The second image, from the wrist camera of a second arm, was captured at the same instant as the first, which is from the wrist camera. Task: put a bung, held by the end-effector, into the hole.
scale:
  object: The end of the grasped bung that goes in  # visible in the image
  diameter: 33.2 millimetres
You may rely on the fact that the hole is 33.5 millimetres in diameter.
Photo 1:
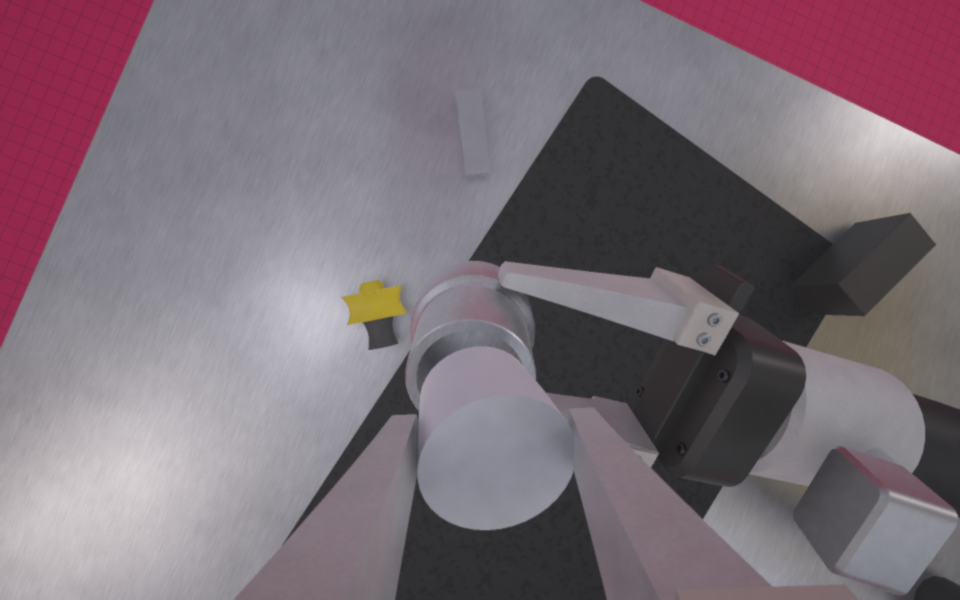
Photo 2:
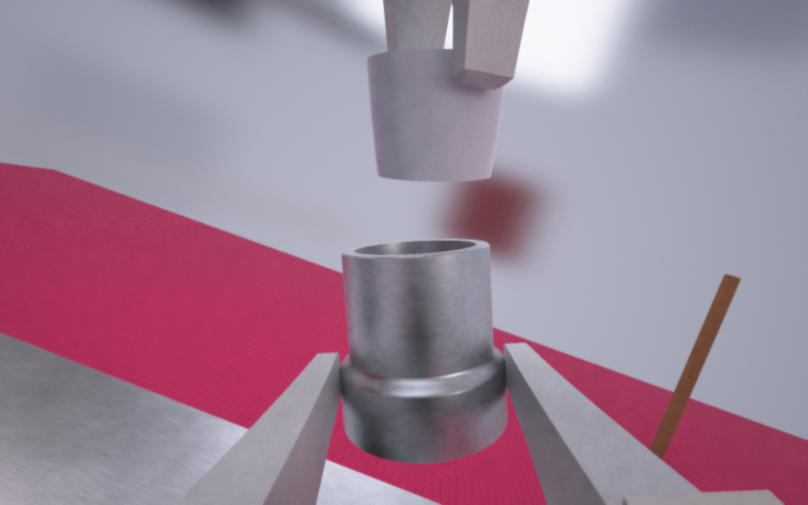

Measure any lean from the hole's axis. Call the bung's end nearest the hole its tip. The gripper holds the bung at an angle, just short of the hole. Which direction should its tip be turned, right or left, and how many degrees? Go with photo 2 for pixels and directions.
Right, 4 degrees

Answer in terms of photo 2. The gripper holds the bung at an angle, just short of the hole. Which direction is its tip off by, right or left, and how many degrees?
Left, 4 degrees
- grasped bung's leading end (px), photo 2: (433, 174)

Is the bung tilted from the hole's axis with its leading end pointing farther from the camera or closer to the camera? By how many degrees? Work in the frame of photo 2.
9° farther

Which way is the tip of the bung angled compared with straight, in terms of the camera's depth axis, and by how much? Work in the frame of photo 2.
Away from the camera, 9°
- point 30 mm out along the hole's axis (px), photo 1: (468, 440)
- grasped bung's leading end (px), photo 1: (476, 397)
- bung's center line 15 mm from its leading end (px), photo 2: (435, 116)
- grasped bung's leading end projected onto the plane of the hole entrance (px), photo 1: (477, 362)
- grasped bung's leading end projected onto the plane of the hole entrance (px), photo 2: (437, 245)
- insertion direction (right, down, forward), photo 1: [0.00, -0.37, 0.93]
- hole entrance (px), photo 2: (414, 246)
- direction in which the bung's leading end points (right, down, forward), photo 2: [-0.01, 0.96, 0.28]
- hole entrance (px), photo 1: (470, 379)

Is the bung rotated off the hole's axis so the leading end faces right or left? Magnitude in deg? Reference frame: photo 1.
10° left

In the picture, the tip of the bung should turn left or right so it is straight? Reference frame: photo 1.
right
